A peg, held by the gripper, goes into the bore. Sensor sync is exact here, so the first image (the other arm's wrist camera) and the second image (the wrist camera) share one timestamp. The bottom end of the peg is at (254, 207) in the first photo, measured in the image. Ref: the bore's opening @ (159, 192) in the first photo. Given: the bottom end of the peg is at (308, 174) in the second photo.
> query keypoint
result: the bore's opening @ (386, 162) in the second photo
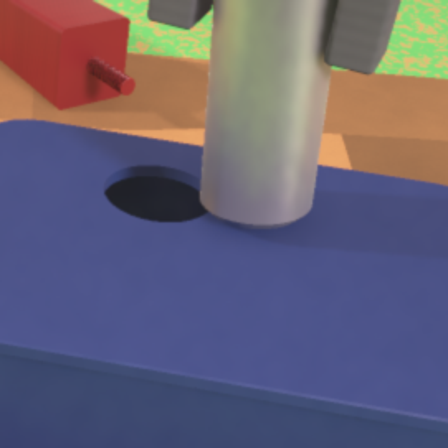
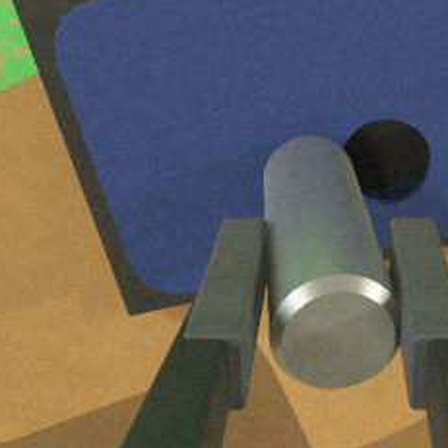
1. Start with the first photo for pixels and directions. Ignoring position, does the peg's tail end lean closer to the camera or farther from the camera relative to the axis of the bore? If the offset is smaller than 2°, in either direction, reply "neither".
Farther
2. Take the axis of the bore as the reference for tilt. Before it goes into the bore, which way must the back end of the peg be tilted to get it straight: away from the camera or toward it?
The back end must be tilted 4° toward the camera.
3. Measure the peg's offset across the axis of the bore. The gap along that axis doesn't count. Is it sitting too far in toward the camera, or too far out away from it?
Too far in toward the camera
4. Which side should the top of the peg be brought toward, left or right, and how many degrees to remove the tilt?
Right, 6°
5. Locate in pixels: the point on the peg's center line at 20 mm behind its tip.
(264, 117)
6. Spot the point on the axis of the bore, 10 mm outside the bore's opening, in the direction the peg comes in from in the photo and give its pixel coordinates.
(165, 151)
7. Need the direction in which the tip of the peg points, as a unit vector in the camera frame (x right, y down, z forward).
[0.00, 0.80, 0.61]
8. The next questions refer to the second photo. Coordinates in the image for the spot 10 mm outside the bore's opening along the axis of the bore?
(389, 177)
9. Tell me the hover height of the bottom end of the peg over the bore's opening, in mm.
1.3
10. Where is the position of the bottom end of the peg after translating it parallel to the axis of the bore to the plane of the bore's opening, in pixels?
(308, 172)
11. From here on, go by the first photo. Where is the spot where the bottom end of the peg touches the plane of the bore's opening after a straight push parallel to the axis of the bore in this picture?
(253, 213)
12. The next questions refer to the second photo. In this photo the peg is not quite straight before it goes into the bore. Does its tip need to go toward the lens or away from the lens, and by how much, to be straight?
Away from the lens, 3°
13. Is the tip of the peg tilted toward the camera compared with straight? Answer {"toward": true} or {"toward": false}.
{"toward": true}
